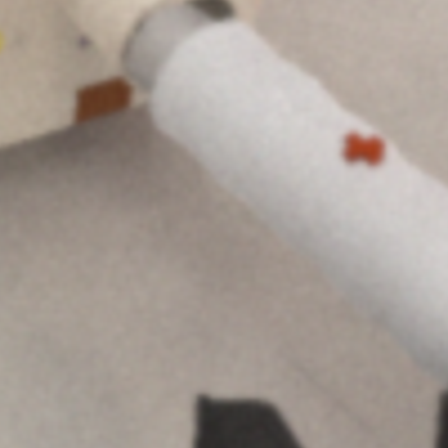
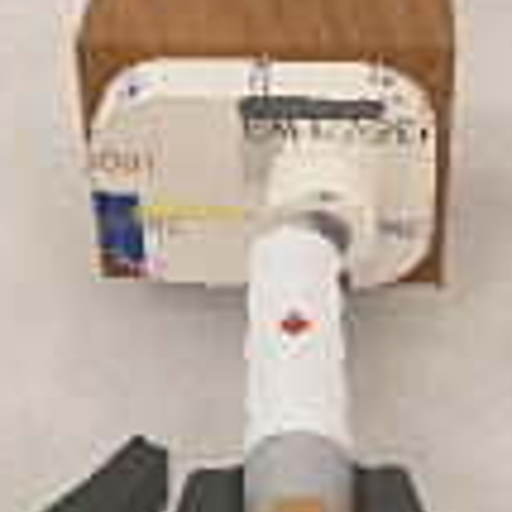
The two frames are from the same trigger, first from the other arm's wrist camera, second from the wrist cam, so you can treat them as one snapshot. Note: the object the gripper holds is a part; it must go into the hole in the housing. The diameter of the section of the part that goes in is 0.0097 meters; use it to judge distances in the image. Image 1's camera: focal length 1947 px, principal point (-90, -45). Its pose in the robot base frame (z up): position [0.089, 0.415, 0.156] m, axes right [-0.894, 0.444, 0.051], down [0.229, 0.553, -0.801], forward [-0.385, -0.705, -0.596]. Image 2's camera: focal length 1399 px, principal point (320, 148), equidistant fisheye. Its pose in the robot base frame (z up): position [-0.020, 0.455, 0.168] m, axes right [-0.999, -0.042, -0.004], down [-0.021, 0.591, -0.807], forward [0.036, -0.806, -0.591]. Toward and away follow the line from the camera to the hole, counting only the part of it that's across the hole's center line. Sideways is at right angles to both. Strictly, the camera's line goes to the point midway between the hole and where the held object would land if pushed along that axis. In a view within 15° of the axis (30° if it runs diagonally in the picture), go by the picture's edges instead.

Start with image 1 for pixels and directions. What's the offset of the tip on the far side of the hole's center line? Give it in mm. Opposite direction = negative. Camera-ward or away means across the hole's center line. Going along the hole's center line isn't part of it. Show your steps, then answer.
Image 1: tip at (165, 43), hole at (193, 33)
Image 2: tip at (293, 236), hole at (318, 236)
Let g be the gap along the axis, d the offset away from image 1's camera, and s the offset to the right in image 1
s ≈ -2.8 mm
In image 1 it looks -1.2 mm out along the axis: 0.79 g + 0.61 d + 0.01 s = -1.2
In image 2 it looks -3.8 mm across the axis (right is positive): 0.67 d + 0.74 s = -3.8
Solving: g = 0.5 mm, d = -2.6 mm
Answer: -2.6
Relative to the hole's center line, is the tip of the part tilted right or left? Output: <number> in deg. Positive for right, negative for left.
-5
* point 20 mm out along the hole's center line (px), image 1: (308, 155)
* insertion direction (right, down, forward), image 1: [-0.44, -0.55, 0.71]
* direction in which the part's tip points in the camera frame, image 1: [-0.51, -0.49, 0.71]
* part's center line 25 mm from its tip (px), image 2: (295, 344)
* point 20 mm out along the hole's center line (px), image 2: (312, 327)
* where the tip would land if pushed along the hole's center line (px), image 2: (293, 234)
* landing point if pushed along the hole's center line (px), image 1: (162, 40)
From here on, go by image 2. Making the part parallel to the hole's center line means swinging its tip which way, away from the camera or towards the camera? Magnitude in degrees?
3° towards
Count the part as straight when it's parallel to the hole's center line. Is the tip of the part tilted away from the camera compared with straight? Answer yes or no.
yes
